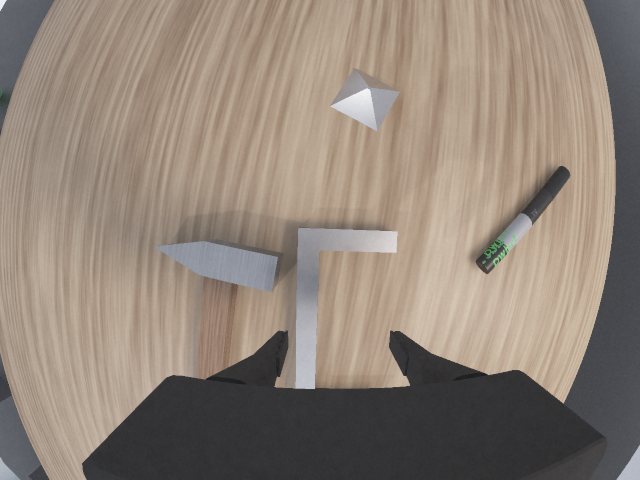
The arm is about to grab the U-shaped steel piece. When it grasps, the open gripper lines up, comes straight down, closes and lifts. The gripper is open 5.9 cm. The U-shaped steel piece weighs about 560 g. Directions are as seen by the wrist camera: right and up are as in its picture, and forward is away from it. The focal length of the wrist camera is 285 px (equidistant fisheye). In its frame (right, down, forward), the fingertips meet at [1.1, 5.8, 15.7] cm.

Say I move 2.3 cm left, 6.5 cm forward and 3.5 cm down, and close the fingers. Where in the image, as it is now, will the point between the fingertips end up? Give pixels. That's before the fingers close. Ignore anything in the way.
[306, 352]

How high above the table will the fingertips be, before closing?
0.5 cm

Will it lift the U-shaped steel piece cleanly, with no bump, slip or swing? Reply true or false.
true

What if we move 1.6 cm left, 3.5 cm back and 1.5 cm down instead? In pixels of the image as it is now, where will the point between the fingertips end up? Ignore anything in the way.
[308, 393]

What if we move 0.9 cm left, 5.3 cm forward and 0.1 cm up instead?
[322, 314]

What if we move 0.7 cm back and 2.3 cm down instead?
[339, 379]

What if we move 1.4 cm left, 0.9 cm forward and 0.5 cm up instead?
[315, 327]

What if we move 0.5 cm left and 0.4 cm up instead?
[330, 333]

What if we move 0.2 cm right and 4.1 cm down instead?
[341, 399]

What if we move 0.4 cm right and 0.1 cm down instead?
[346, 341]

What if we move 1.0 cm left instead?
[322, 340]
